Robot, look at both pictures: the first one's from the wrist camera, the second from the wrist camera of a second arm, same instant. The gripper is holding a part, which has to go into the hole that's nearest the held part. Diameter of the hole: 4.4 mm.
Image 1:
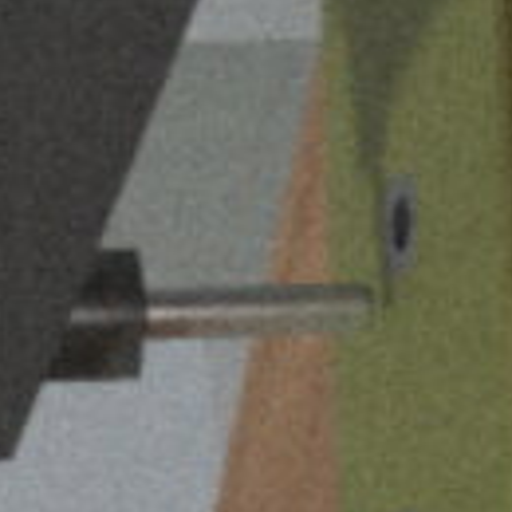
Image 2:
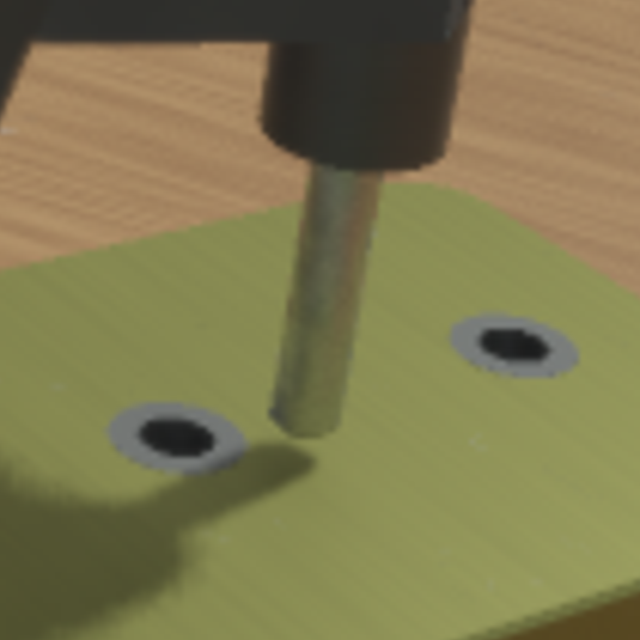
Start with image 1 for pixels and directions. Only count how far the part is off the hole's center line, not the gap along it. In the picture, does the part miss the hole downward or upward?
It misses downward in the picture.
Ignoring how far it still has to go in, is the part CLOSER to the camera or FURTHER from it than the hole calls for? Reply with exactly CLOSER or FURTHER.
FURTHER
